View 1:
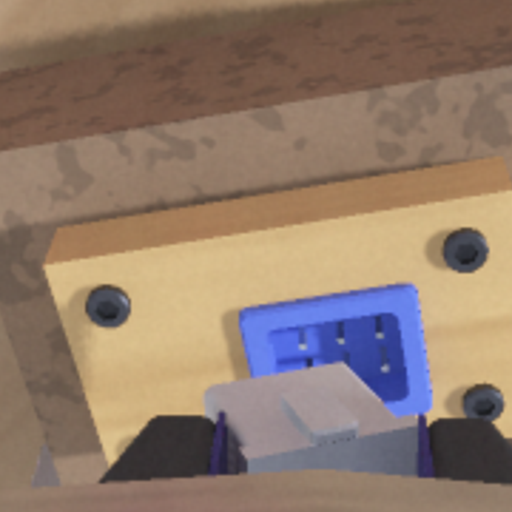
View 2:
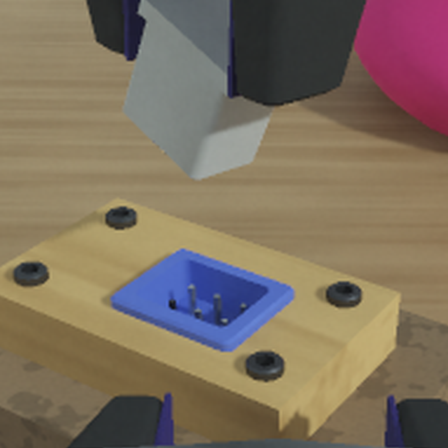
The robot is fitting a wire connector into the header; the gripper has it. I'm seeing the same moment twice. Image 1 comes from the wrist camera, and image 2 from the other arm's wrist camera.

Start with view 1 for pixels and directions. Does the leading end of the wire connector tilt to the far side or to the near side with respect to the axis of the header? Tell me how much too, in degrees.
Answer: 6 deg to the far side
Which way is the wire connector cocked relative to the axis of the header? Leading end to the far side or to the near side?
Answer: far side
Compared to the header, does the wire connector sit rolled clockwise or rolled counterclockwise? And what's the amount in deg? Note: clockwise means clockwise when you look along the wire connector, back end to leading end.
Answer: 10 deg clockwise
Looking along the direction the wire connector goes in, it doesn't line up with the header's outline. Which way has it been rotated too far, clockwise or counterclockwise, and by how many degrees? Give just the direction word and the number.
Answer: clockwise 10
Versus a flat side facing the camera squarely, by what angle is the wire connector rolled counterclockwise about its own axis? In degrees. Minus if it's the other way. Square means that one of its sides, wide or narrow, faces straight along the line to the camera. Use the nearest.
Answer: -32
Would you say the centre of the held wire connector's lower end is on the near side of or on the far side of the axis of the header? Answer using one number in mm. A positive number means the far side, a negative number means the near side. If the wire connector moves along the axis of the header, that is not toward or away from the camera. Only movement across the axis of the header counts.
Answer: -4.3
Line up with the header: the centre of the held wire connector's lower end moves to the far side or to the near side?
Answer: far side
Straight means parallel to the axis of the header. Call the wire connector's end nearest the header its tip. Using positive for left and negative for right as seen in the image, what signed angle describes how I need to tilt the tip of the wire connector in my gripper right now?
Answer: -21°
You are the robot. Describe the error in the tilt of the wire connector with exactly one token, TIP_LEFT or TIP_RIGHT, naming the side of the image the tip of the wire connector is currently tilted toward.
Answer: TIP_LEFT
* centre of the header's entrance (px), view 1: [338, 366]
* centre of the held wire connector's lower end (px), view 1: [277, 424]
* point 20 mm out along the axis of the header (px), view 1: [342, 475]
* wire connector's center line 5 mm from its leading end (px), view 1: [296, 448]
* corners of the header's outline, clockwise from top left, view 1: [262, 331], [397, 310], [411, 399], [281, 418]
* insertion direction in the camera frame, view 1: [-0.02, -0.57, 0.82]
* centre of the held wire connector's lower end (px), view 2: [188, 136]
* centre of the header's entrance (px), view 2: [202, 291]
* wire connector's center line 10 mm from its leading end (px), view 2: [211, 67]
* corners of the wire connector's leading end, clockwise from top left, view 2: [118, 110], [183, 93], [255, 162], [193, 183]
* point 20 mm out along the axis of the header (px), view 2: [196, 145]
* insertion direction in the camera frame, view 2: [-0.02, 0.77, 0.64]
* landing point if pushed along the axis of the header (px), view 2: [194, 262]
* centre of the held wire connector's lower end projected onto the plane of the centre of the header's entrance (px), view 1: [280, 331]
